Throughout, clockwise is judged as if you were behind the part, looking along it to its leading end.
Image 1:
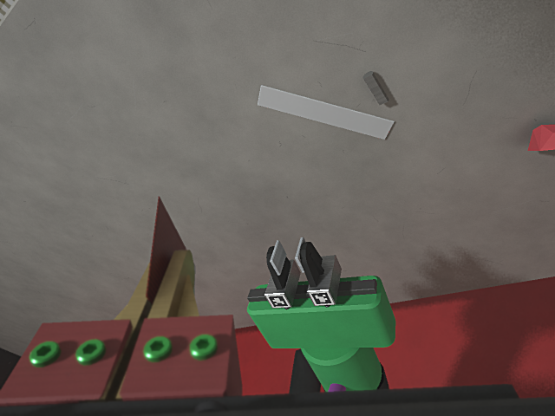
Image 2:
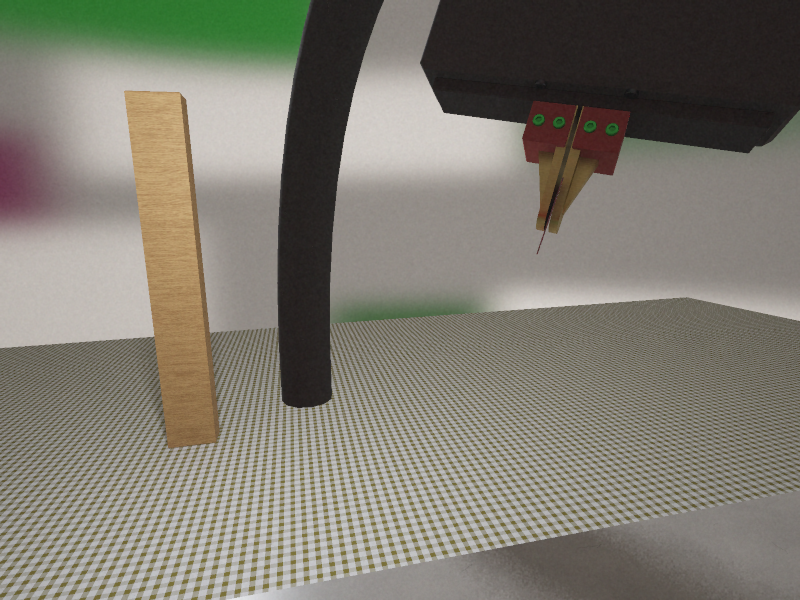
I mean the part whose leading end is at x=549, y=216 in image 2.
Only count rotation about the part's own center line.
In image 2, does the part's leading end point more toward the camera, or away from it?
Toward
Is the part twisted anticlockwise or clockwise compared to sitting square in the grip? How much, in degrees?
Anticlockwise, 4°
